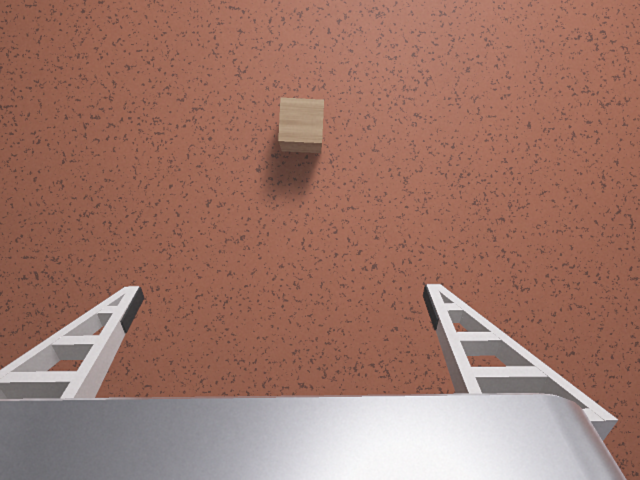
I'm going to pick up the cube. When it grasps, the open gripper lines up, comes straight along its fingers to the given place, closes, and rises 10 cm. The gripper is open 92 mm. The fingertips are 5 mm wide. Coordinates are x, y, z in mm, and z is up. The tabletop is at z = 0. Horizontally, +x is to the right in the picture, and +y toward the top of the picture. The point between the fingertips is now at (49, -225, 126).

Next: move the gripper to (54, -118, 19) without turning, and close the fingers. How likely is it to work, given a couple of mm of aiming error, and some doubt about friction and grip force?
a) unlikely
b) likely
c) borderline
c

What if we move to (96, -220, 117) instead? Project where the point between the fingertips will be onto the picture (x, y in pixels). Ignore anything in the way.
(417, 273)

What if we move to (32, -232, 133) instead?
(224, 317)

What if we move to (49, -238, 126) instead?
(283, 331)

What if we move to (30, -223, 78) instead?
(248, 275)

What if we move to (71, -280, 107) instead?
(344, 431)

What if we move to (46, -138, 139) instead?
(269, 7)

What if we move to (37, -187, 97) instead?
(259, 188)
